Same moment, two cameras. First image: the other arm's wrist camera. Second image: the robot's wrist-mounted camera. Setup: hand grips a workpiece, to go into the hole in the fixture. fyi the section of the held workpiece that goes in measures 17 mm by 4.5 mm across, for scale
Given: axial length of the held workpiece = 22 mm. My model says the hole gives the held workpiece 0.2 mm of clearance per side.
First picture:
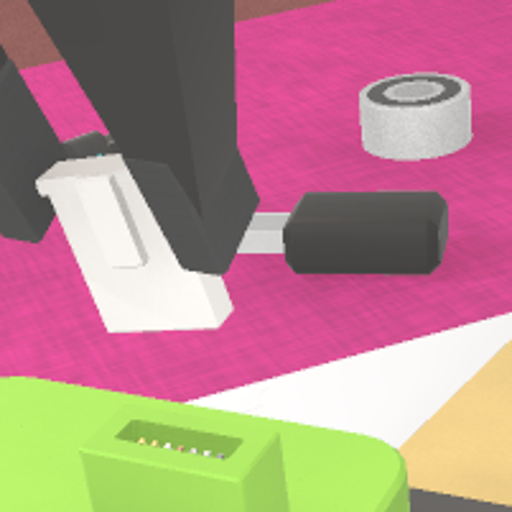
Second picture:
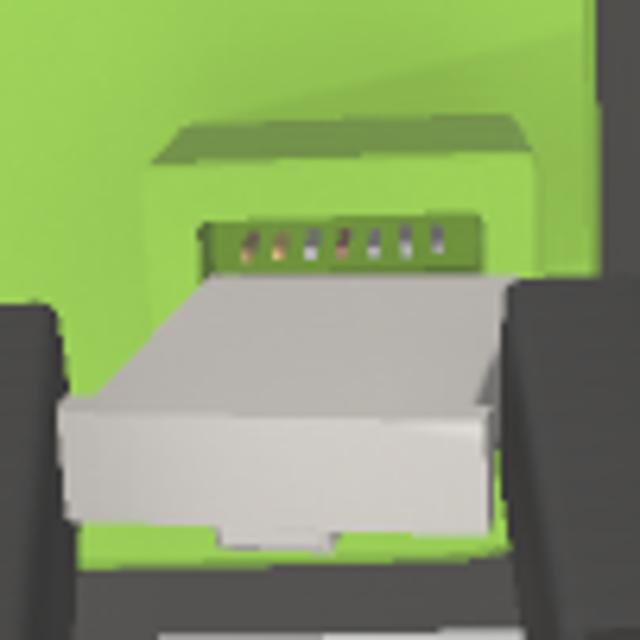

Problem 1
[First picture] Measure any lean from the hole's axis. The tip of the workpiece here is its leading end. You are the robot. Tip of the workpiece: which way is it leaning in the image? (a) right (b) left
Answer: a

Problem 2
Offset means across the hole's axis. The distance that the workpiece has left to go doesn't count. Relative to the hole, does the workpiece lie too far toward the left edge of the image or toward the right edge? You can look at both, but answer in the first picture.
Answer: It lies too far toward the right edge.

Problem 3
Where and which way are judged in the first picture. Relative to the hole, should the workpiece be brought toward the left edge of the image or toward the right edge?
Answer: It should be brought toward the left edge.

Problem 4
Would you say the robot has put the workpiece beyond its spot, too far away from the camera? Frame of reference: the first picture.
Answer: No

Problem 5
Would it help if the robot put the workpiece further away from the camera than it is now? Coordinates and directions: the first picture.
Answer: Yes
